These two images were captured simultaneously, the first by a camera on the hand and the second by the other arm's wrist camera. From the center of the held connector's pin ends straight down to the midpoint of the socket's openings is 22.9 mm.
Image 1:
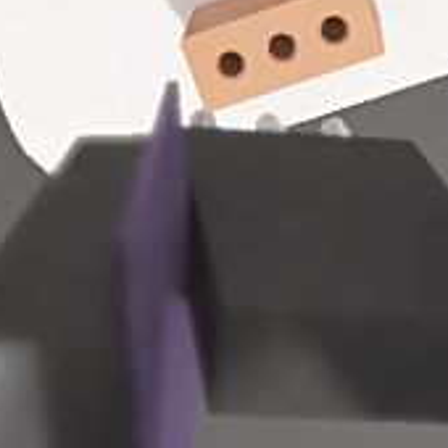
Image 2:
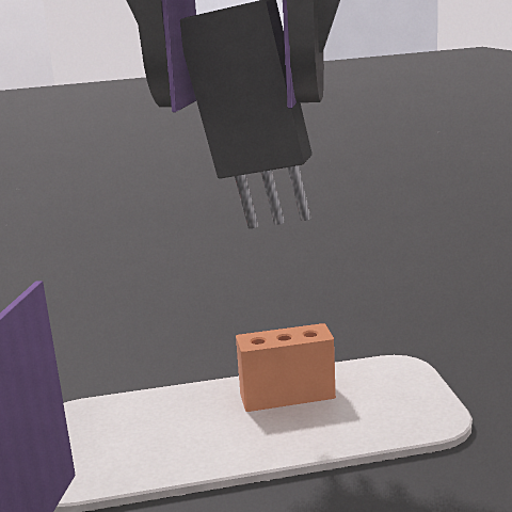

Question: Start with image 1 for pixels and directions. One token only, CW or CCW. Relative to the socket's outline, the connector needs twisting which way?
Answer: CCW
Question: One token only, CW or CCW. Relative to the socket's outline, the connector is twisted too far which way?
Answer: CW
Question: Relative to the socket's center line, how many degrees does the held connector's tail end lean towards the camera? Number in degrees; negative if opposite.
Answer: 2
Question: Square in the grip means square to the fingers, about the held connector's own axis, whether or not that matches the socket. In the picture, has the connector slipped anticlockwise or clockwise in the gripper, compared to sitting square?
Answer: clockwise
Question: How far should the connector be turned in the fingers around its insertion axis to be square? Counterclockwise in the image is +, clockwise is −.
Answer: 9°
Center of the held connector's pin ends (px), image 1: (268, 125)
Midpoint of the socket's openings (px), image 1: (281, 47)
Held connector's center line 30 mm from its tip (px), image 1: (346, 294)
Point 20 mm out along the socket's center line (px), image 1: (272, 114)
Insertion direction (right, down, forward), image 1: [0.07, -0.27, 0.96]
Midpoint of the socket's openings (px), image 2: (284, 337)
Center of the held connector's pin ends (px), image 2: (279, 222)
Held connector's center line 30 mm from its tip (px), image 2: (237, 58)
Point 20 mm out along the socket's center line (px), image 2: (279, 238)
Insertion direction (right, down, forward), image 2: [0.03, 0.94, 0.34]
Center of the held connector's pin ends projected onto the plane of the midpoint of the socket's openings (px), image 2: (285, 337)
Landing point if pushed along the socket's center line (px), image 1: (279, 47)
